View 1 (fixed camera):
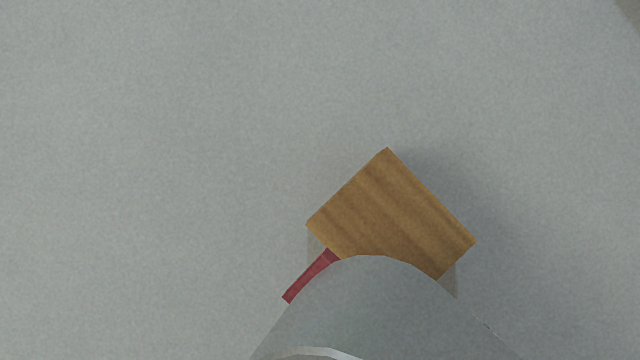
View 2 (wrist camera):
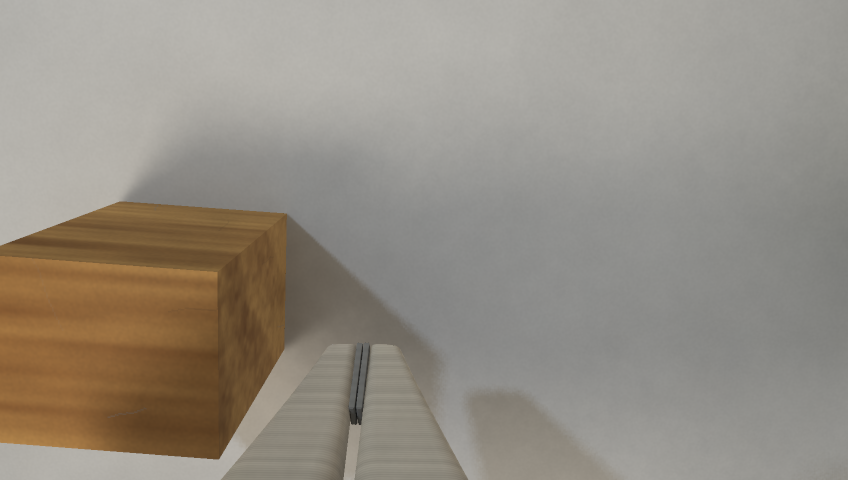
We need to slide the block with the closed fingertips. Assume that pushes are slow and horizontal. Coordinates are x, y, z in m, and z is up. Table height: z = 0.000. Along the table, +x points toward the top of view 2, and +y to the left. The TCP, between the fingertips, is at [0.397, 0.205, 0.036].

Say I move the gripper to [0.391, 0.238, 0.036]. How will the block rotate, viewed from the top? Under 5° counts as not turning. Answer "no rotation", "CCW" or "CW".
CW

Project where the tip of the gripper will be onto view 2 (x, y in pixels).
[190, 378]

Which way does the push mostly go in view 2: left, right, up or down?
left

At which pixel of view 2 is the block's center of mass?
[162, 311]

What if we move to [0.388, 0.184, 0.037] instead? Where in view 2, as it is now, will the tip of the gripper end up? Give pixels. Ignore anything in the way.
[471, 399]
